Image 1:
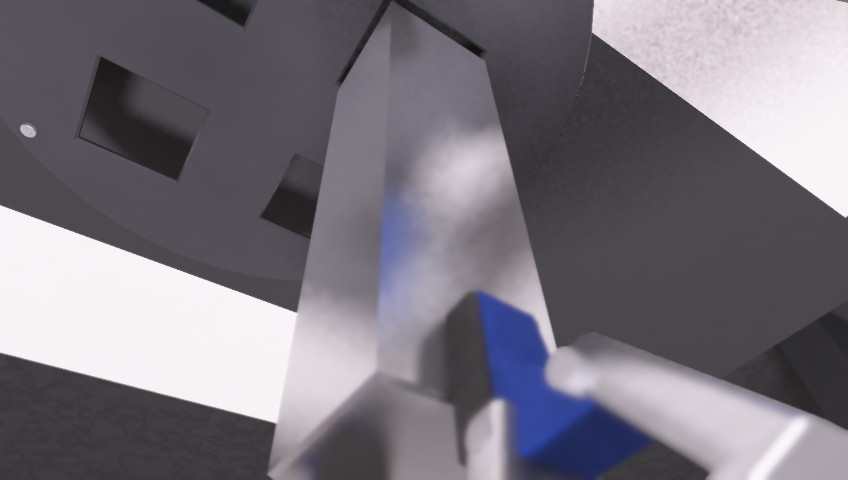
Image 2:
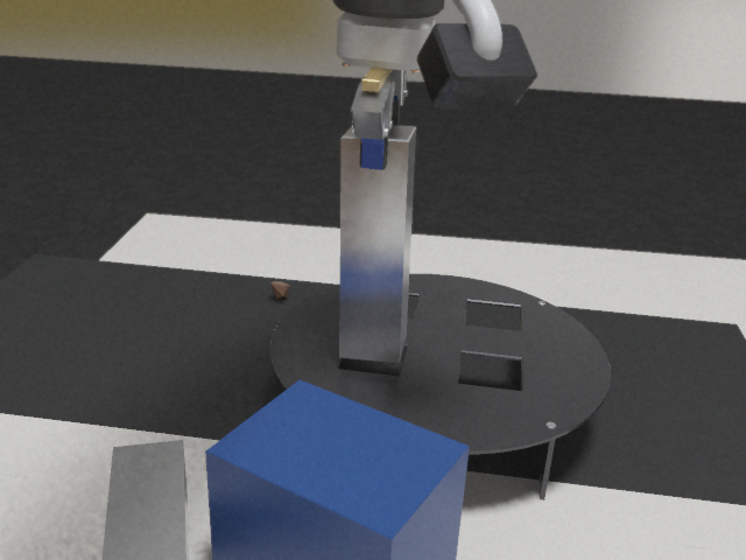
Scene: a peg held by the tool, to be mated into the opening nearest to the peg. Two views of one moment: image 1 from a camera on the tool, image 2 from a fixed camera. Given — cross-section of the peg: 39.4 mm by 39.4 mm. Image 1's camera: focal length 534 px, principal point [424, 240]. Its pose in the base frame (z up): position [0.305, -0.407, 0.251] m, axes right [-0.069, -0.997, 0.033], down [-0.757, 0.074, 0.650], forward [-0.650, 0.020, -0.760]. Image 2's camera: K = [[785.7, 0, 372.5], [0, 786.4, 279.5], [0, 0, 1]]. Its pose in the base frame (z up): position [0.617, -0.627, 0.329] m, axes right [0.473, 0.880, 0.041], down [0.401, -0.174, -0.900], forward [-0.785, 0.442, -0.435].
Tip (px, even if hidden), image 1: [410, 75]
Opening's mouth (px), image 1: [410, 67]
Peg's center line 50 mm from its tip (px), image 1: [411, 150]
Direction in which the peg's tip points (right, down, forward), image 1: [-0.03, -0.69, 0.73]
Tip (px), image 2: [373, 347]
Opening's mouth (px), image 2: [373, 355]
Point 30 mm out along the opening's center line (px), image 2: [375, 316]
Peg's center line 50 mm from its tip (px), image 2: [375, 278]
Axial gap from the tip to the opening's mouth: 6.3 mm
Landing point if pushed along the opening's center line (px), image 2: [373, 355]
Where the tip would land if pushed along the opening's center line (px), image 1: [409, 68]
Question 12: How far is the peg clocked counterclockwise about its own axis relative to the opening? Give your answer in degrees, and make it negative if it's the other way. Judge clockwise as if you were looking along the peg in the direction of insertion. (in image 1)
0
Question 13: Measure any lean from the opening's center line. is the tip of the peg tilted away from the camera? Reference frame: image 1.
no
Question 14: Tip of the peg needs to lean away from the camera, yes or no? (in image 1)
Yes
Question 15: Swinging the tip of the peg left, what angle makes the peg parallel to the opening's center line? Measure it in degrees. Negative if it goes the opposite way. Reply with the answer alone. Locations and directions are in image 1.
0
